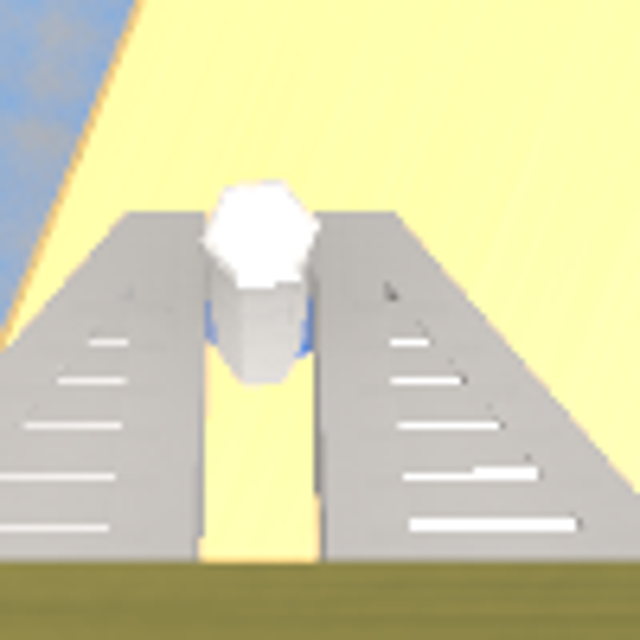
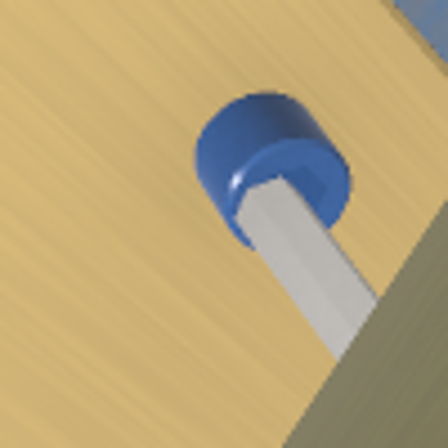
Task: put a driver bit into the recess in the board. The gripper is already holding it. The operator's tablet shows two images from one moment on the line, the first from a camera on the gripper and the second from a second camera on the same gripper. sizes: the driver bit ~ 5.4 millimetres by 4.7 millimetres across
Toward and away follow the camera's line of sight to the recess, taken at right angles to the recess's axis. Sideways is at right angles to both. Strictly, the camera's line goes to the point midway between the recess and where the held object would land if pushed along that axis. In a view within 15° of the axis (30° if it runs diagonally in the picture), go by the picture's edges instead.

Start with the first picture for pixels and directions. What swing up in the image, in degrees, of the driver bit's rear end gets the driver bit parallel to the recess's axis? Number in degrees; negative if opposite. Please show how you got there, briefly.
Tip at (260, 348)
50 mm back along its center line: (260, 242)
If it were straight, that would be at (208, 396)
The difference has a component of 153.5 px up in the image
At about 21.7 px/mm, that's 153.5 / 21.7 = 7.1 mm
Its rear end leans asin(7.1 / 50) = 8° that way, so its tip points down in the image
Final answer: -8
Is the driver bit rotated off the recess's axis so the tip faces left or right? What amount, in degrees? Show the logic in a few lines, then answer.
Tip at (260, 348)
50 mm back along its center line: (260, 242)
If it were straight, that would be at (208, 396)
The difference has a component of 51.0 px right
At about 21.56 px/mm, that's 51.0 / 21.56 = 2.4 mm
Its rear end leans asin(2.4 / 50) = 3° that way, so its tip points left
Final answer: left, 3°
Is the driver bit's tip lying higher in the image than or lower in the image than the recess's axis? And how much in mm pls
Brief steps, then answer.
Tip at (260, 348), recess at (265, 286)
Gap along the axis ≈ 3.0 mm
Pushed straight in, it lands at (262, 346)
Its miss has a component of 59.3 px down in the image
Scale that way ≈ 15.69 px/mm
Offset = 59.3 / 15.69 = 3.8 mm
Final answer: lower, 3.8 mm
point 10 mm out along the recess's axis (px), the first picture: (258, 290)
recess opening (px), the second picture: (290, 199)
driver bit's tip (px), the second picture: (265, 203)
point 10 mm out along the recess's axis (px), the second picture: (339, 269)
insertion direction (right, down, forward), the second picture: [-0.44, -0.56, 0.70]
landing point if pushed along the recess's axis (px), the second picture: (251, 182)
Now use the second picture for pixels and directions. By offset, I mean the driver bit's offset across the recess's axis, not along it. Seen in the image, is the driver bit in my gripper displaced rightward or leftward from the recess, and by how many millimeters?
Leftward, 1.8 mm
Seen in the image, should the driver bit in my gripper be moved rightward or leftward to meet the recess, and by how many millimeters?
Rightward, 1.8 mm
